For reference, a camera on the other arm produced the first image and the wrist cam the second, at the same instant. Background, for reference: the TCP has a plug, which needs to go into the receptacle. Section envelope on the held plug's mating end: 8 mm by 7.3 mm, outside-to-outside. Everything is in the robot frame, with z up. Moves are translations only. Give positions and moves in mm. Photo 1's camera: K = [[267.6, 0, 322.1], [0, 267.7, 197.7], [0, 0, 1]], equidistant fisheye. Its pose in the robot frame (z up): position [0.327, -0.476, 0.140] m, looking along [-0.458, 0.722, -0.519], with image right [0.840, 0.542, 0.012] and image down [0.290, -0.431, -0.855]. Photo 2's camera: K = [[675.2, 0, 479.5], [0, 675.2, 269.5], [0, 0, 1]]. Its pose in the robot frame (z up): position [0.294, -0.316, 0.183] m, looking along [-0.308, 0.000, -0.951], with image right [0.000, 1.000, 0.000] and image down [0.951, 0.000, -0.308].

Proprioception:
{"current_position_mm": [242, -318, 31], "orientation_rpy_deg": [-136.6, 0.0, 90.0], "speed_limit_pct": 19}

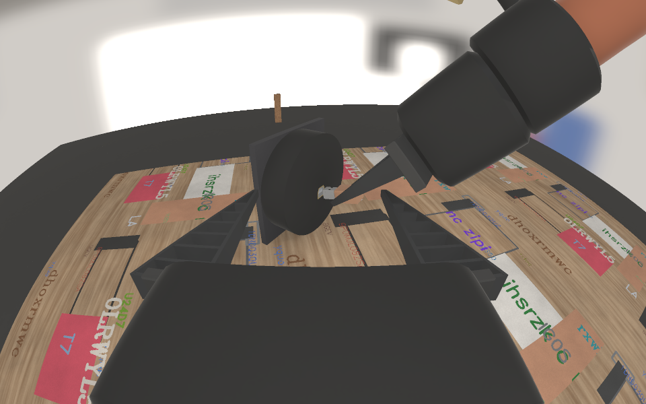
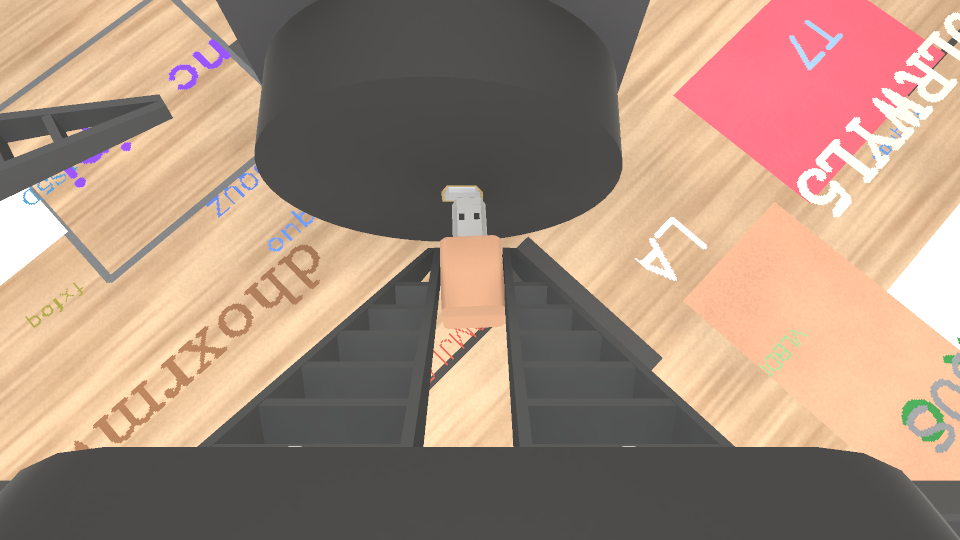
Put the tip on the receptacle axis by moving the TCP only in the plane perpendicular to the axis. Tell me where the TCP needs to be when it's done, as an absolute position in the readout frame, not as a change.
[242, -320, 31]
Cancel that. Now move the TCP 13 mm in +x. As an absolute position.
[255, -318, 31]
